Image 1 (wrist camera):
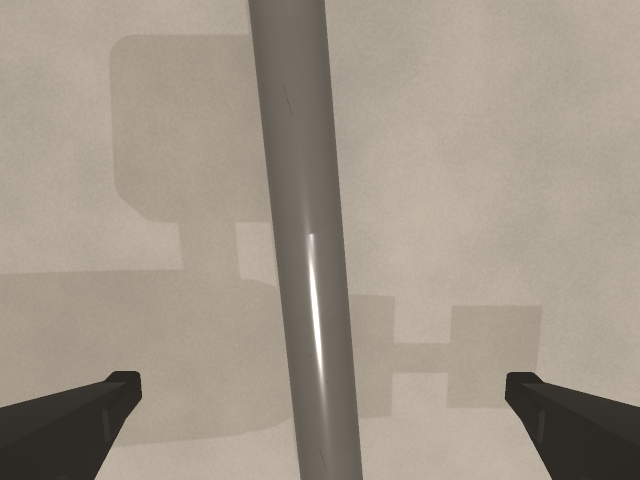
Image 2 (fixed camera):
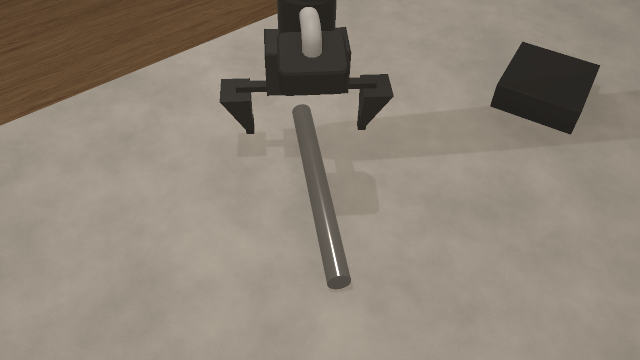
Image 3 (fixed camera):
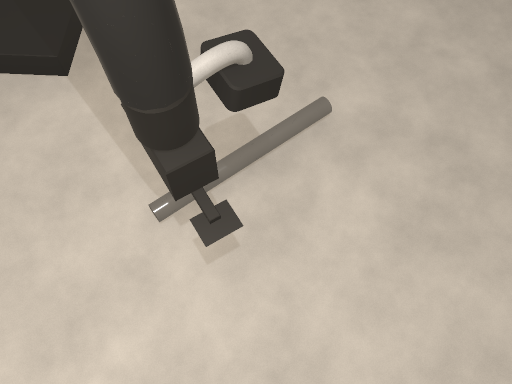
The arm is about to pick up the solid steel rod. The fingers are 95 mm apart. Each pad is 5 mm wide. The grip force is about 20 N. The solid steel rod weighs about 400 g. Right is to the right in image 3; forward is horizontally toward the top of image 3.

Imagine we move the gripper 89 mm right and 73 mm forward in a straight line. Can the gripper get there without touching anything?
Yes.
